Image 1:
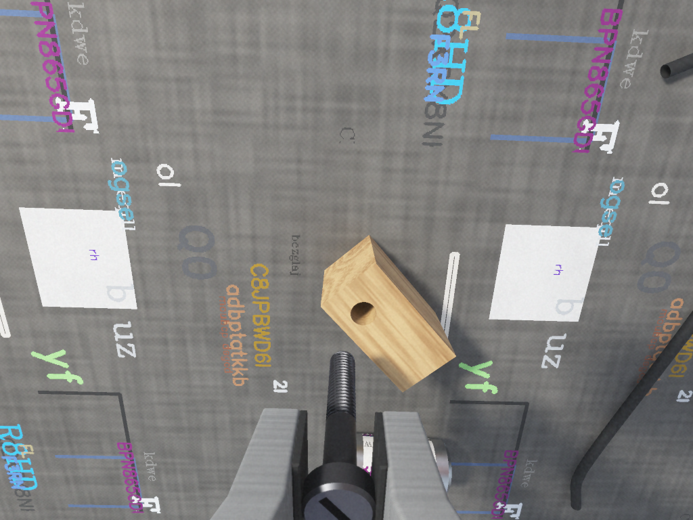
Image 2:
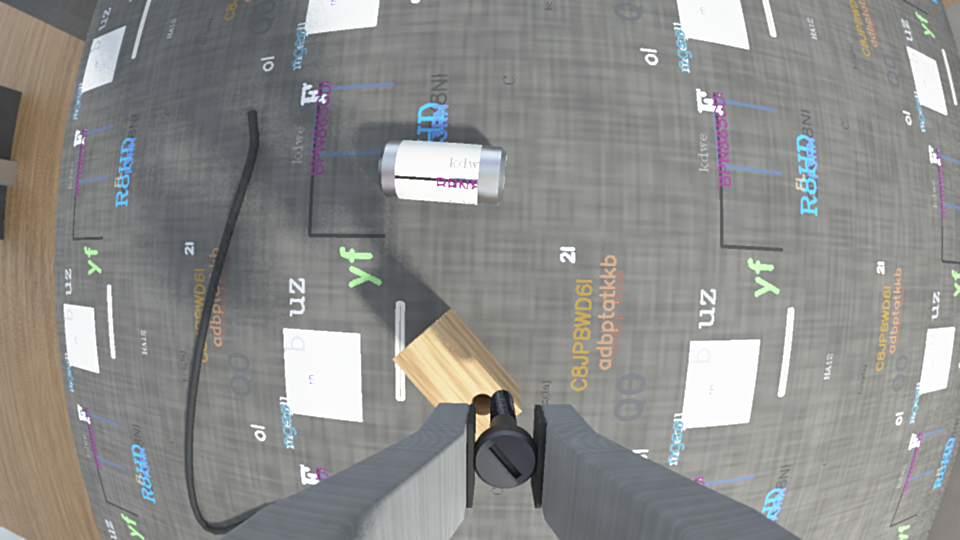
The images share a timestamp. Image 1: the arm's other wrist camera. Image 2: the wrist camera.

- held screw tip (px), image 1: x=342, y=360
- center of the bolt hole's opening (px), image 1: x=363, y=313
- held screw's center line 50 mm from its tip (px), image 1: x=338, y=511
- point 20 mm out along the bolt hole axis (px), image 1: x=367, y=344
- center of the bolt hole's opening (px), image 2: x=482, y=404
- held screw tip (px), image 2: x=502, y=400
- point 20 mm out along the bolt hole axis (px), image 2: x=479, y=423
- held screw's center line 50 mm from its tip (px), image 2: x=505, y=460
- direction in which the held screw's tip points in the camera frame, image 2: [0.04, 0.00, 1.00]
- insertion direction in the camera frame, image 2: [0.06, -0.03, 1.00]
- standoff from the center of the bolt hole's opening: 17 mm
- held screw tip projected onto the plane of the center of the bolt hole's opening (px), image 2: x=502, y=385
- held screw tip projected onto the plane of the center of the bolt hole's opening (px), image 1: x=342, y=332
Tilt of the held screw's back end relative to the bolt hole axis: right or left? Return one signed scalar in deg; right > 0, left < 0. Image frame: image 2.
1
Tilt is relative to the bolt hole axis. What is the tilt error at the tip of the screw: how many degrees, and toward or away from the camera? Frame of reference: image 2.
2° away from the camera
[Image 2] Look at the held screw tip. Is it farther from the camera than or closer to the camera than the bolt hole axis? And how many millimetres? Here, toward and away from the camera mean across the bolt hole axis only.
closer, 8 mm
